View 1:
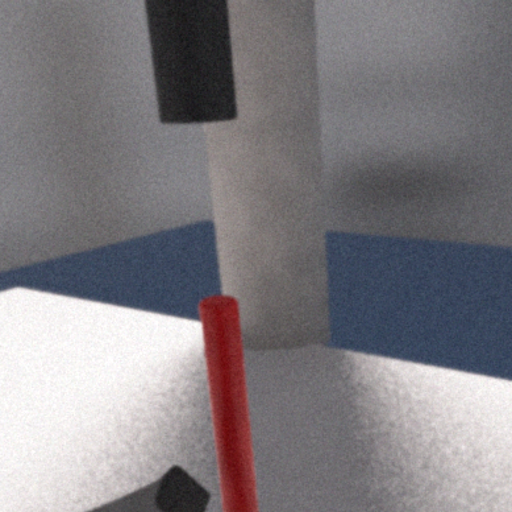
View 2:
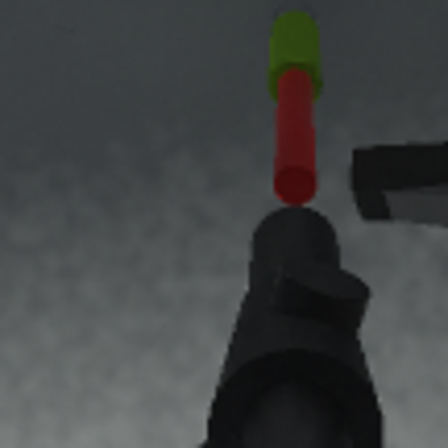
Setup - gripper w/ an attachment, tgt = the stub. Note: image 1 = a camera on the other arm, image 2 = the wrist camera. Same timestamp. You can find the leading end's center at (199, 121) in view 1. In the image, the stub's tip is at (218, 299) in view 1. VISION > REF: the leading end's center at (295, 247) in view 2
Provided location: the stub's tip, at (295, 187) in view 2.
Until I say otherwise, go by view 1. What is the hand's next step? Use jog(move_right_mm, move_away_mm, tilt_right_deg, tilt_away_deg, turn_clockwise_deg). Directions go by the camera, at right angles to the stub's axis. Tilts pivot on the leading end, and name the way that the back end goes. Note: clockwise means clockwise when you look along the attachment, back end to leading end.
jog(0.0, 0.0, 0, 0, 0)
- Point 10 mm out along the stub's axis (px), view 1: (210, 232)
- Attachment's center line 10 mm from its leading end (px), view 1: (190, 40)
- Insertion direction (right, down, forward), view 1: [0.05, 0.92, 0.39]
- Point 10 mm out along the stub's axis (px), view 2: (295, 209)
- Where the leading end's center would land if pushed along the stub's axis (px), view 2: (295, 187)
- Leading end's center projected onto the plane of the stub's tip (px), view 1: (218, 299)
